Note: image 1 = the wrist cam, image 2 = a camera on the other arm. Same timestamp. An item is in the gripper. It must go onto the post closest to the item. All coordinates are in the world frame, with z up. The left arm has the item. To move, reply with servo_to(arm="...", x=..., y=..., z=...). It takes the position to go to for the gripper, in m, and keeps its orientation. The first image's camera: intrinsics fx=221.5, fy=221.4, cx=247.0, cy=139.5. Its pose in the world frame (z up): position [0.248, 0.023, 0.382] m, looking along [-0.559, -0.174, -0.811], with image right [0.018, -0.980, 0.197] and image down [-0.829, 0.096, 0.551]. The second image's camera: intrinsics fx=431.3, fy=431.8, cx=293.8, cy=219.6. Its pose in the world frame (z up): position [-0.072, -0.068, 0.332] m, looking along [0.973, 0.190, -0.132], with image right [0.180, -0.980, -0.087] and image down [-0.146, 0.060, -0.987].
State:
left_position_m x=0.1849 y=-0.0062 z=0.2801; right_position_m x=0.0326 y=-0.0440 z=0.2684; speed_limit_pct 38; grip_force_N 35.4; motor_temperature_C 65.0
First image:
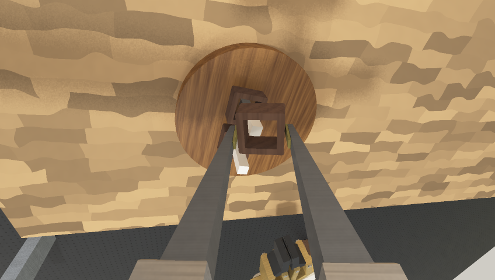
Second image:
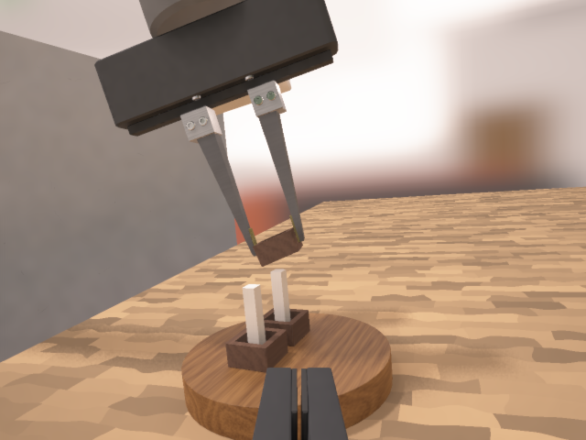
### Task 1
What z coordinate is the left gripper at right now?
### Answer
0.2801
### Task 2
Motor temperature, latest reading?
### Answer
65.0 C
